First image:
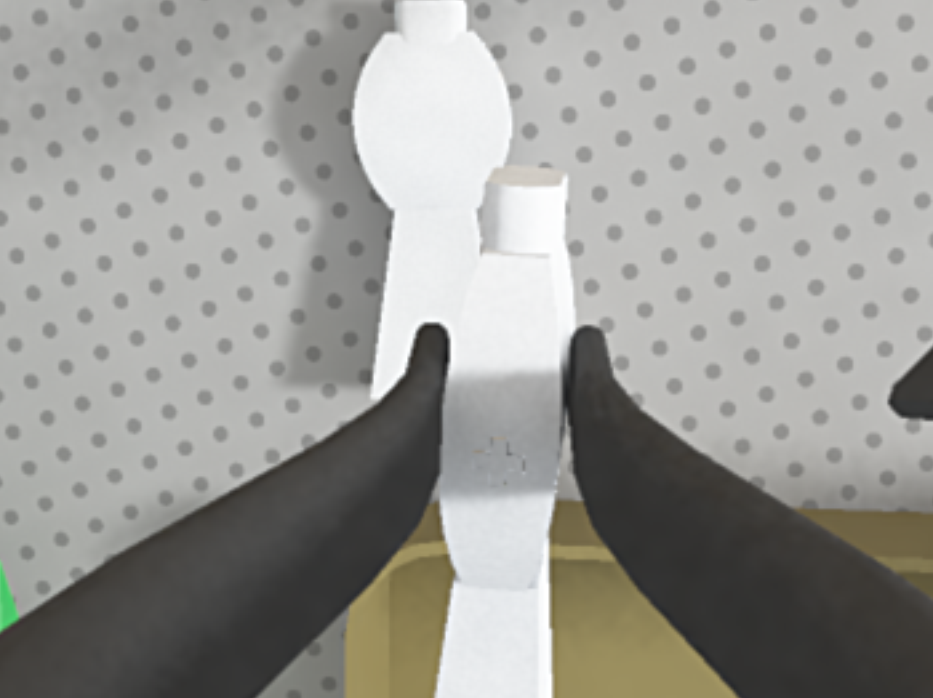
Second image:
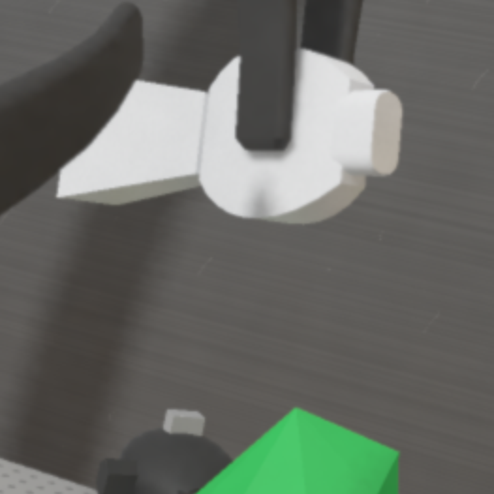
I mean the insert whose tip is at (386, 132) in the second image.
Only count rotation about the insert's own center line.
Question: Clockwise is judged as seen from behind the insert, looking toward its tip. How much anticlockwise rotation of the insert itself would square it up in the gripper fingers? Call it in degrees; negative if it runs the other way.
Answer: -4
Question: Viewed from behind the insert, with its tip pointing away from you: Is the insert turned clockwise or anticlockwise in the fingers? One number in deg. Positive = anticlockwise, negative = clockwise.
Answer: 4
